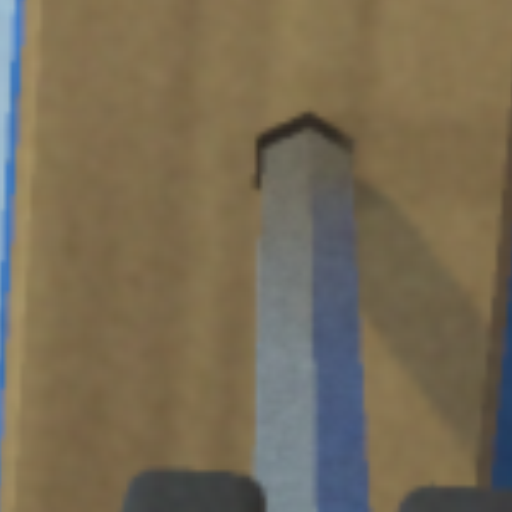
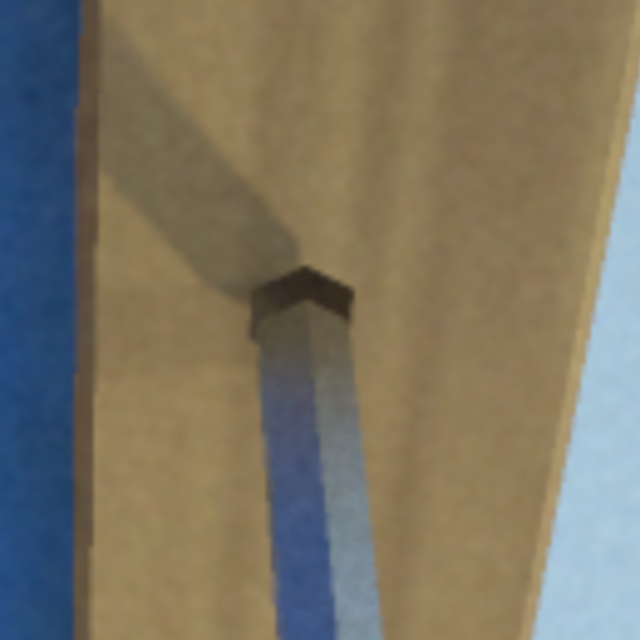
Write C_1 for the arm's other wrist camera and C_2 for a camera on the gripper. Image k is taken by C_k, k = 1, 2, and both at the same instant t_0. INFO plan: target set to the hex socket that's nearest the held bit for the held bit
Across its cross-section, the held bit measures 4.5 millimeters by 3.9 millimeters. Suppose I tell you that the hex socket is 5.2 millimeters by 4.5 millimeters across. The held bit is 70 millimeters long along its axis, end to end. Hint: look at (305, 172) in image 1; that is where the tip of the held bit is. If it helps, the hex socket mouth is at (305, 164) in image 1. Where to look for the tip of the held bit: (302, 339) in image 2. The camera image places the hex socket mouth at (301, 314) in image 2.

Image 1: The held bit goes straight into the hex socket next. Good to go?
Yes. It's lined up and straight, so guide it straight in.
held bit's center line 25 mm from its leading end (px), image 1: (309, 444)
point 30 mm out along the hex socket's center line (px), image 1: (310, 497)
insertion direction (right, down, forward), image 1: [-0.01, -0.23, 0.97]
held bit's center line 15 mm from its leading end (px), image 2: (322, 569)
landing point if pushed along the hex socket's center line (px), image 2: (300, 318)
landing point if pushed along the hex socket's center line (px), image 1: (305, 160)
